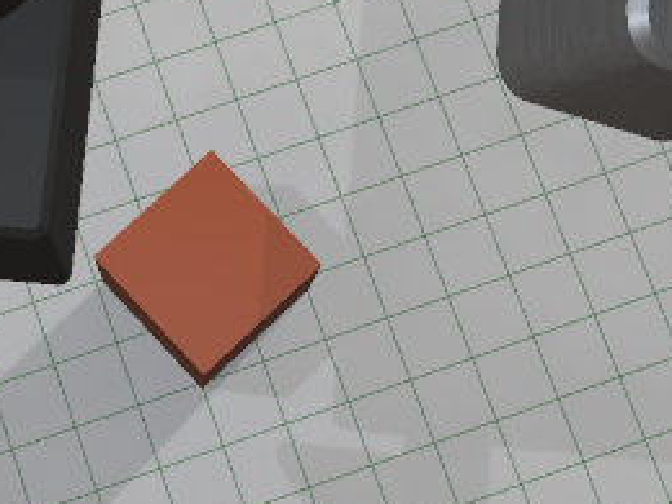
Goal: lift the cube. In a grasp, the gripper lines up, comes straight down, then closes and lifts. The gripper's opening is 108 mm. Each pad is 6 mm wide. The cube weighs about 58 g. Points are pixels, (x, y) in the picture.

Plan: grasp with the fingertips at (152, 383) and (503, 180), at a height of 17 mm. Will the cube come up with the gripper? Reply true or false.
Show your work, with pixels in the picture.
Way in: clear.
The fingers overlap it by 23 mm from their tips.
They meet a corner or a slope.
That's too steep for friction to hold.
Answer: false
